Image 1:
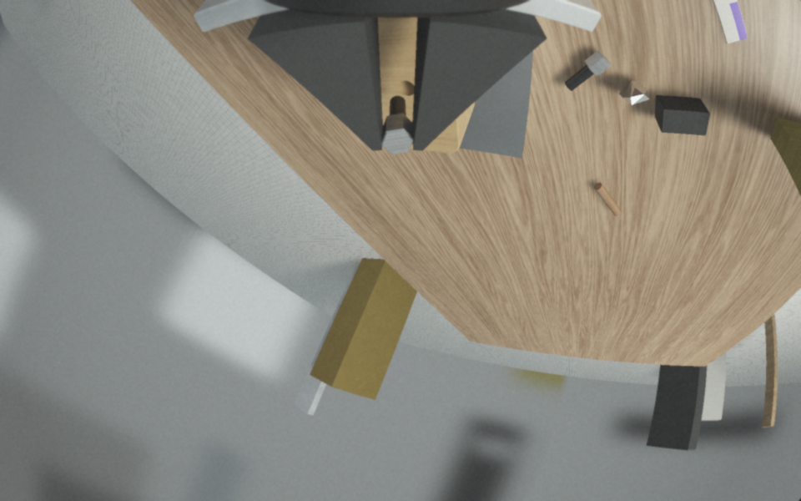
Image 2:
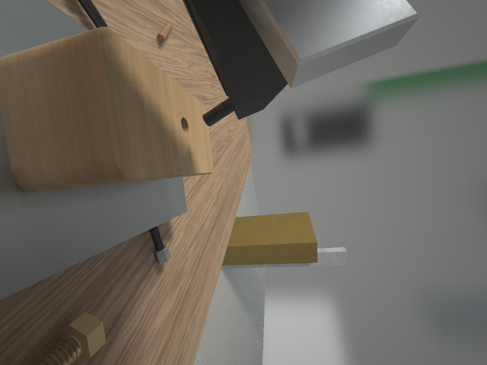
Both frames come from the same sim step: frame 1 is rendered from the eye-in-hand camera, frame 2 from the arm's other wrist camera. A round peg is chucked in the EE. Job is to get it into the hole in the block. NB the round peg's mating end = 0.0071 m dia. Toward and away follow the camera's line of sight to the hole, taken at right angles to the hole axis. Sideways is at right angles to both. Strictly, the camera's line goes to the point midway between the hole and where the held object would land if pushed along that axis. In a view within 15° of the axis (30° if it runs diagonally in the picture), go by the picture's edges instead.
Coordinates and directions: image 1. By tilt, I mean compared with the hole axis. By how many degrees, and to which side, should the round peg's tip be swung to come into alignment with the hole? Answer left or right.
15 degrees, right
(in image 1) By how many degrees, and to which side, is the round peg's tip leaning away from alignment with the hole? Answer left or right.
15 degrees, left
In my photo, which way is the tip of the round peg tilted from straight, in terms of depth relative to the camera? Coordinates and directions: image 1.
Away from the camera
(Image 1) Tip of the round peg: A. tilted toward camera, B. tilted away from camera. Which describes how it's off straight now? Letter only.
B
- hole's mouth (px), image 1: [406, 88]
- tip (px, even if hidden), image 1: [397, 101]
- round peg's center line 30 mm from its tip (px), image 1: [397, 139]
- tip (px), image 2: [205, 121]
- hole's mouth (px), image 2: [185, 125]
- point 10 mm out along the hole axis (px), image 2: [201, 122]
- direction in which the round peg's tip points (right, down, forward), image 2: [-0.85, 0.46, 0.24]
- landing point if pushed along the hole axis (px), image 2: [184, 124]
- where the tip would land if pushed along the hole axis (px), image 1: [407, 88]
